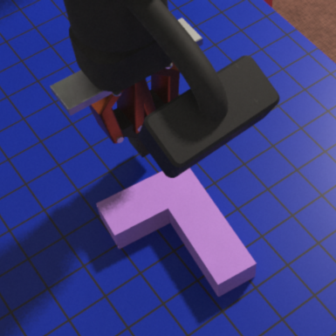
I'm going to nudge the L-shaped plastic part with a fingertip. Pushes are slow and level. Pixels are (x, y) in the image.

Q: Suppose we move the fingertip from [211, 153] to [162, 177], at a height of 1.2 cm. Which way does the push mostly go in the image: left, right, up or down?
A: left

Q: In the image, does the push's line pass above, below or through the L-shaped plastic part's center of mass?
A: Above it

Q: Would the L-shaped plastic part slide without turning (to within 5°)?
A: No
